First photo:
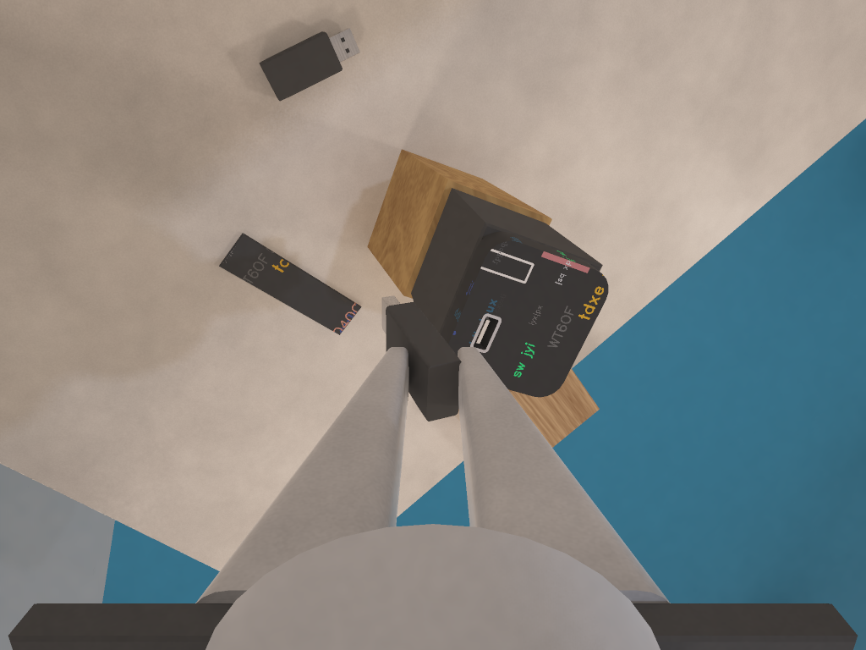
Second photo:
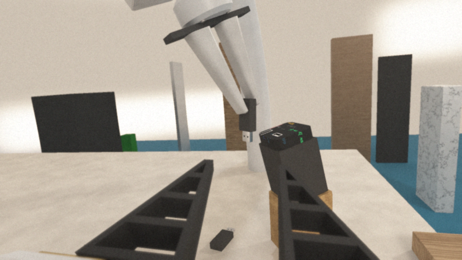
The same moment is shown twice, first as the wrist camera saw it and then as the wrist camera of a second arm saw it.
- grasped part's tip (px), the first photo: [388, 312]
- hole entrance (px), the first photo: [485, 333]
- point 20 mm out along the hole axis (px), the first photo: [499, 358]
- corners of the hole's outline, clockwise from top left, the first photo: [486, 316], [499, 320], [485, 350], [472, 346]
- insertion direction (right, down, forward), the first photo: [-0.15, -0.39, 0.91]
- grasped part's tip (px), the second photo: [247, 141]
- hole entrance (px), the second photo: [277, 134]
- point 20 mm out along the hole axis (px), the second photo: [273, 118]
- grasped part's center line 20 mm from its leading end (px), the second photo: [247, 123]
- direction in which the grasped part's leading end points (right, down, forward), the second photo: [0.01, 0.99, 0.17]
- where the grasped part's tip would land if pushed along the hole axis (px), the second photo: [248, 145]
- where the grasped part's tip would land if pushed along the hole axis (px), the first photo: [386, 306]
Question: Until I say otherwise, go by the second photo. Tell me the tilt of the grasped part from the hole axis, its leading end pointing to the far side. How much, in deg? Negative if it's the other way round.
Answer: -5
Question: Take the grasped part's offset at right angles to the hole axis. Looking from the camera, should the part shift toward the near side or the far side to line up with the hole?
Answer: Far side
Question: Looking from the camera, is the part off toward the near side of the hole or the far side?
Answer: Near side
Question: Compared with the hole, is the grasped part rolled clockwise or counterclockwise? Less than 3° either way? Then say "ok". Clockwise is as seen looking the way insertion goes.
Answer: counterclockwise
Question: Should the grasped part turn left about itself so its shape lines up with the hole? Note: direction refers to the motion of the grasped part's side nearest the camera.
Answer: yes
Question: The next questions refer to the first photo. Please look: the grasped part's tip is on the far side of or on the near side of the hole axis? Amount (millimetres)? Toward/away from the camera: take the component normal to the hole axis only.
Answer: 24 mm to the near side
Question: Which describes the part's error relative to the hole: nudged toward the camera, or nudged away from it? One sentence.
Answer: It's nudged toward the camera.
